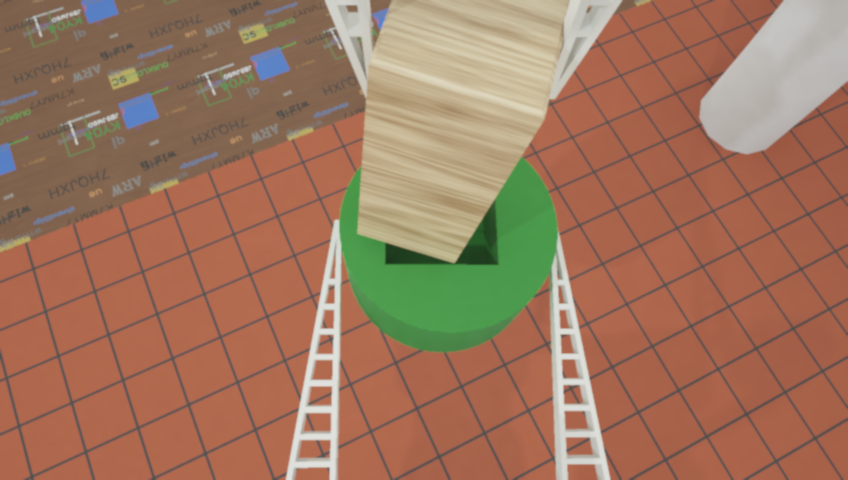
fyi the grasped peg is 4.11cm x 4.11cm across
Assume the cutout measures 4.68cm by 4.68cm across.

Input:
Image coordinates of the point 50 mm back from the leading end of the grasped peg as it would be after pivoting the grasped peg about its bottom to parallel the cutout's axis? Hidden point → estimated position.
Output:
x=425, y=146
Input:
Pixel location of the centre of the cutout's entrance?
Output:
x=440, y=211
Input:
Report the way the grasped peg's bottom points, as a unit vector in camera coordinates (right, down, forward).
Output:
[-0.13, 0.31, 0.94]
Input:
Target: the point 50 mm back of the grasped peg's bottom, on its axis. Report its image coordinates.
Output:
x=436, y=150
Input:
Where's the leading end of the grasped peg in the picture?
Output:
x=419, y=204
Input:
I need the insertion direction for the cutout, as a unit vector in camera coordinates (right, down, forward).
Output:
[-0.05, 0.34, 0.94]
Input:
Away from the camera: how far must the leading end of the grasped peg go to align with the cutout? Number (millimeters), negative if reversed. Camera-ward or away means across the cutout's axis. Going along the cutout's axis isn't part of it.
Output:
0
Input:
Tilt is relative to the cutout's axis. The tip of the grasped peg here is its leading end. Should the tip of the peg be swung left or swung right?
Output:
It should be swung right.
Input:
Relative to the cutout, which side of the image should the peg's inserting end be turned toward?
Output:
Right
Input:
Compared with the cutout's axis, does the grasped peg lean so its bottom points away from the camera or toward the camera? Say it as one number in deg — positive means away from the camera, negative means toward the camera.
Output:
0.8
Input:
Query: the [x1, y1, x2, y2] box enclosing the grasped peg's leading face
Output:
[361, 151, 474, 260]
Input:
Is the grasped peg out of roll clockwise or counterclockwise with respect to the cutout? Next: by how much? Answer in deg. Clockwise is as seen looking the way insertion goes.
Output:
Clockwise, 15.9°
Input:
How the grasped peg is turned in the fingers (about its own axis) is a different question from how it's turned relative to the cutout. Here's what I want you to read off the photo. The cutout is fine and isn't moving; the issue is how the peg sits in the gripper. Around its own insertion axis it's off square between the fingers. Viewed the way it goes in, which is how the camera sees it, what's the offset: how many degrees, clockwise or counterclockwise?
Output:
16.0 degrees clockwise
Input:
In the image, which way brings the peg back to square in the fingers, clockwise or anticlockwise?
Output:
anticlockwise
